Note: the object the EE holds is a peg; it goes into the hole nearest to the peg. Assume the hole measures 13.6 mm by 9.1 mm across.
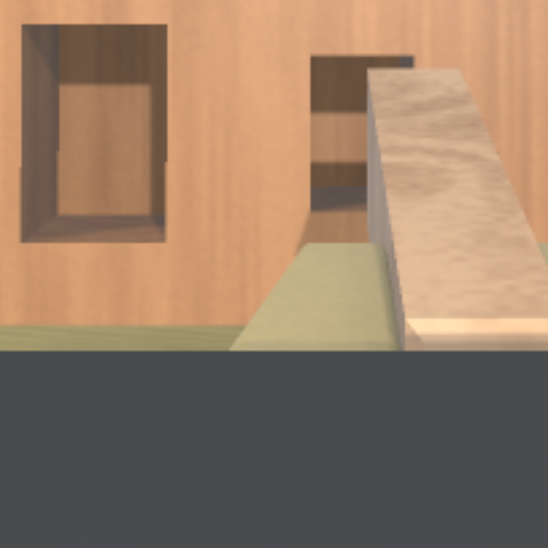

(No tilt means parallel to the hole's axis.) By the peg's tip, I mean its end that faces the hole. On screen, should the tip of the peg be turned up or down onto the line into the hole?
down

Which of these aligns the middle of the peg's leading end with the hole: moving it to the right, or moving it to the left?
Left

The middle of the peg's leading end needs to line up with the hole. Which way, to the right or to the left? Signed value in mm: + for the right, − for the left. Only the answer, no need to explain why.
-3.6

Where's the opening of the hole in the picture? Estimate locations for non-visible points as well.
[362, 133]

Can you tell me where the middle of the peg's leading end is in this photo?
[412, 140]

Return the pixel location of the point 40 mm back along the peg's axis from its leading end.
[453, 309]

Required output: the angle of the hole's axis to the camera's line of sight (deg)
4°

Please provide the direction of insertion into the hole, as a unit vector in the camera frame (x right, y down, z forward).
[-0.01, 0.04, 1.00]

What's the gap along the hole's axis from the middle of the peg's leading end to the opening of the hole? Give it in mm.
Can't tell exactly from nearly end-on: roughly 1 to 16 mm. A look from the side would settle it.

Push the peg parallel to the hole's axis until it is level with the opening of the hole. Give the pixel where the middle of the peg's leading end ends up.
[403, 131]

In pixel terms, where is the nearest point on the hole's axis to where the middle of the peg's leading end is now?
[367, 142]

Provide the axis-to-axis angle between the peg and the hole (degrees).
10°
